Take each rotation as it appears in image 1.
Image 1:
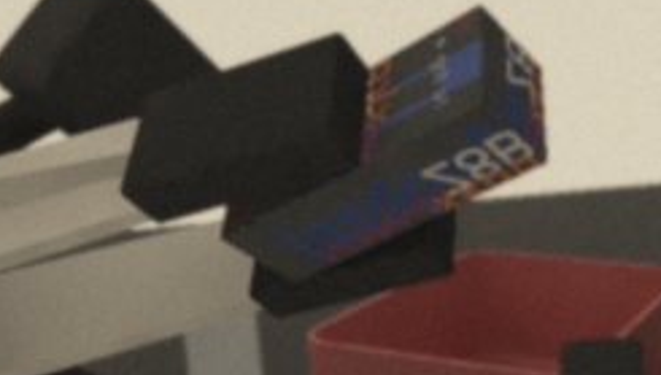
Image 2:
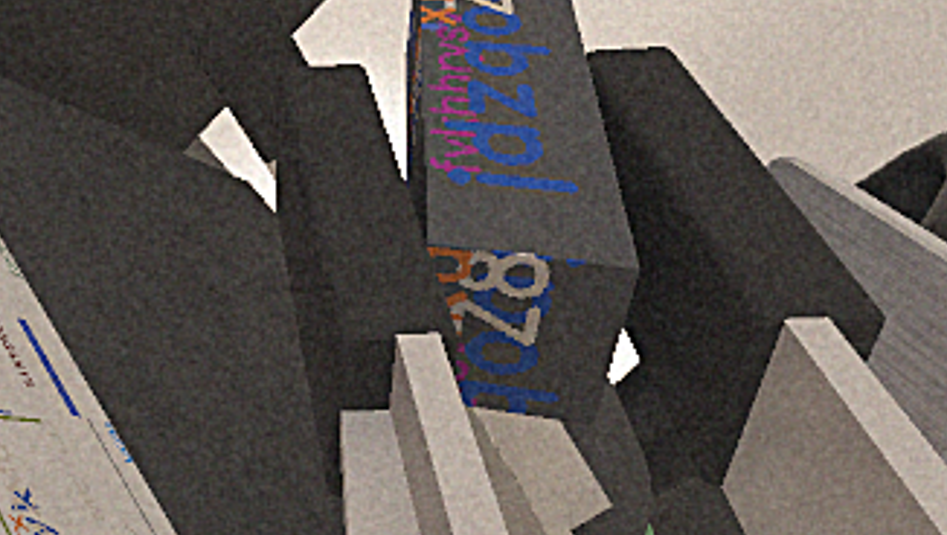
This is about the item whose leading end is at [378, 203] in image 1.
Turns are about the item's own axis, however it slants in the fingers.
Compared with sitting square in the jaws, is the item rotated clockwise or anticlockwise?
Anticlockwise
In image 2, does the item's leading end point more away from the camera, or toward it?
Away
